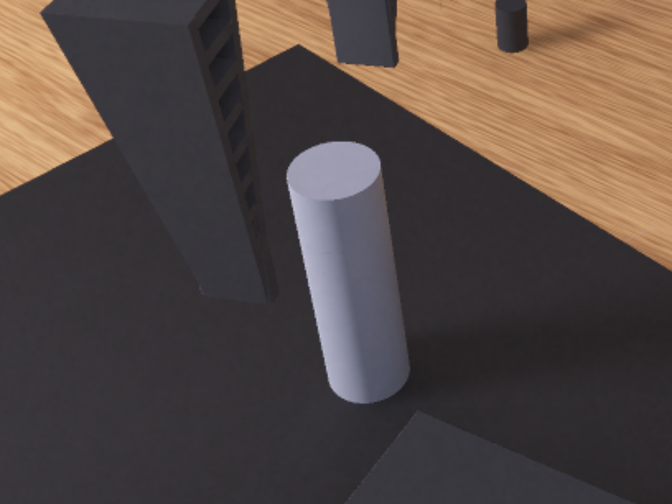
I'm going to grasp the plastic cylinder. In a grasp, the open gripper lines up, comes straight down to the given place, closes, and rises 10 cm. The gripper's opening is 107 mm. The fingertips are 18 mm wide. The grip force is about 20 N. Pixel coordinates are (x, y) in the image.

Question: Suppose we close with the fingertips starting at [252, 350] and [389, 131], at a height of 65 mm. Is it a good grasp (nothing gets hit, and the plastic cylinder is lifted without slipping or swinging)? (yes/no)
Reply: yes
